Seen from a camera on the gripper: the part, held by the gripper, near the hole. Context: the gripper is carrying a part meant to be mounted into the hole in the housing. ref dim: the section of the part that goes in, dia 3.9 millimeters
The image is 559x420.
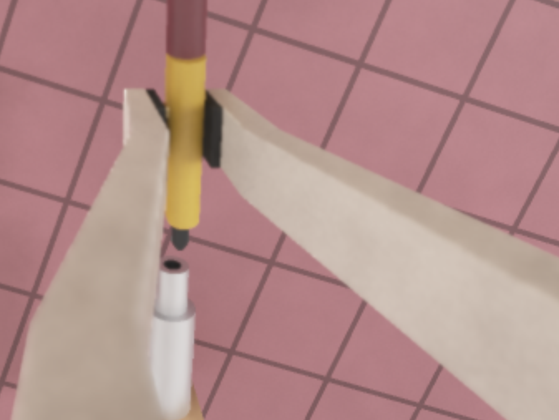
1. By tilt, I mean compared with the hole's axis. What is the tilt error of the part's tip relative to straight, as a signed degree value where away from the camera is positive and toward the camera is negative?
+11°
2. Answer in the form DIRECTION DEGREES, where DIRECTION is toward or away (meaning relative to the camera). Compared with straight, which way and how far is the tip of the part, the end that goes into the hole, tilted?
away 11
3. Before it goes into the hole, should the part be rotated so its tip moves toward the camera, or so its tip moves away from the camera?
It should be rotated so its tip moves toward the camera.
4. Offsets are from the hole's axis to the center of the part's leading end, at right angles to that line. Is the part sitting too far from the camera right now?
No
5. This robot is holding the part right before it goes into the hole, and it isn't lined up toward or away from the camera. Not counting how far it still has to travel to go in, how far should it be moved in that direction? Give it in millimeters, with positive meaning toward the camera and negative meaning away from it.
-3 mm
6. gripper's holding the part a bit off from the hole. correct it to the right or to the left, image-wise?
to the left
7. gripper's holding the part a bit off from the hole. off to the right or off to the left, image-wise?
to the right
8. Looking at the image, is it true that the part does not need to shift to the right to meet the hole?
Yes
